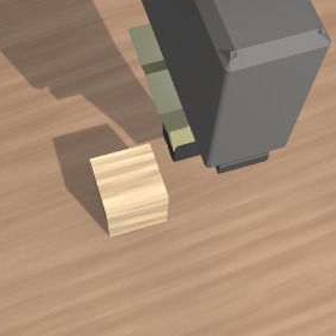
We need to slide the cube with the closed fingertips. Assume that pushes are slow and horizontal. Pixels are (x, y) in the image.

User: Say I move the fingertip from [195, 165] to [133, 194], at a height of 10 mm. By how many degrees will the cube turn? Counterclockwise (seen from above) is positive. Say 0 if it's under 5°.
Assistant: 0
